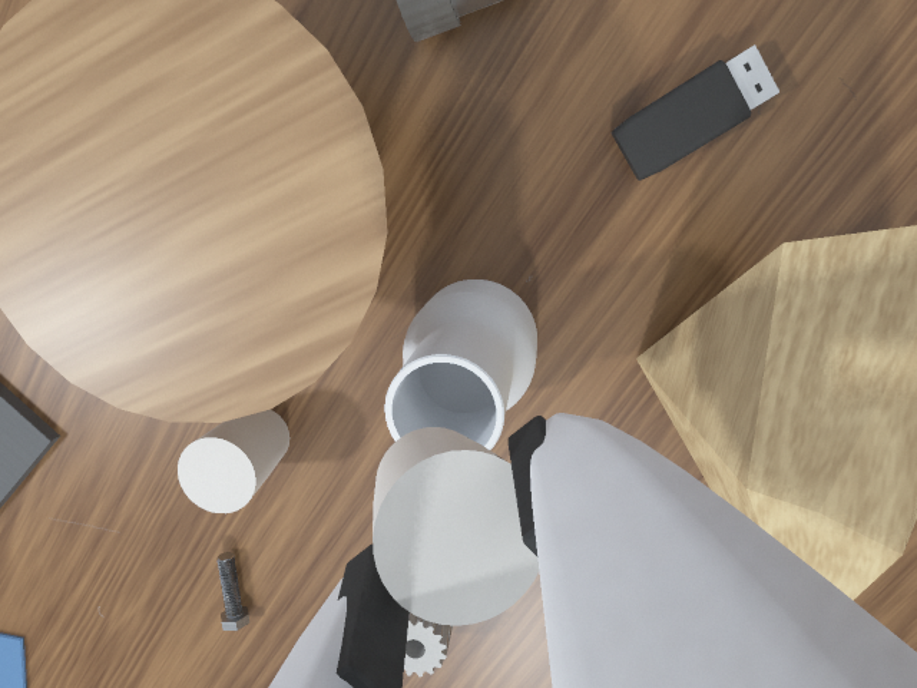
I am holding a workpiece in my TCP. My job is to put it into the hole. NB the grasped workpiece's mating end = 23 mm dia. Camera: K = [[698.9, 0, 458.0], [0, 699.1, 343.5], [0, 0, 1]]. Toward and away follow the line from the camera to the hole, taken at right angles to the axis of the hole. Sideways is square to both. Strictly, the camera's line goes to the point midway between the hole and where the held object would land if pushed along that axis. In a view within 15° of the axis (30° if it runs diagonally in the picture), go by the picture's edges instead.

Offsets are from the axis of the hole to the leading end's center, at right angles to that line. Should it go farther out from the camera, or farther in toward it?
Farther in toward the camera, 2.2 mm.
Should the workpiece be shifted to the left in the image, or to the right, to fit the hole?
It should be shifted to the left.
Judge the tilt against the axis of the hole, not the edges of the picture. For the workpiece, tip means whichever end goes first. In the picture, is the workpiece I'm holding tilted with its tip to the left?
Yes
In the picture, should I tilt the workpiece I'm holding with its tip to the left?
No
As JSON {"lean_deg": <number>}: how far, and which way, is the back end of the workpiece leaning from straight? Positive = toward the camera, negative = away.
{"lean_deg": 18}
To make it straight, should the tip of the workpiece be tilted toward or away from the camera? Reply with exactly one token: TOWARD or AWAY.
TOWARD
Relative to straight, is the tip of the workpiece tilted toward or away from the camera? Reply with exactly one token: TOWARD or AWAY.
AWAY
